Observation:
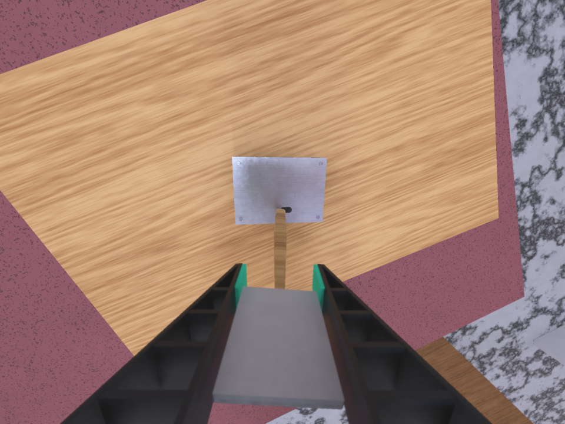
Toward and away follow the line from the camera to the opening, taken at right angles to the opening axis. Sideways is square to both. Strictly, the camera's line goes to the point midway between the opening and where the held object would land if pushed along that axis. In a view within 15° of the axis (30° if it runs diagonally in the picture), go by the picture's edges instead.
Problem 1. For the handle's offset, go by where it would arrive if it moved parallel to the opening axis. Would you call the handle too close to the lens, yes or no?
Yes
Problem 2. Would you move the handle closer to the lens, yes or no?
No
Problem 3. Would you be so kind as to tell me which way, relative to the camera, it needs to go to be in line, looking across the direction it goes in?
Away from the camera
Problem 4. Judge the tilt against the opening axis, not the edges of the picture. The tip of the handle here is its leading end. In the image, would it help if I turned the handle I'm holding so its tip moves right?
No
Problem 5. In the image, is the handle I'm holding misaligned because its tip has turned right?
Yes
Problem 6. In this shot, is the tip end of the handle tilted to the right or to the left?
It's tilted to the right.
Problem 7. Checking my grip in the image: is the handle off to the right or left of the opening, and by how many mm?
Left, 4.8 mm
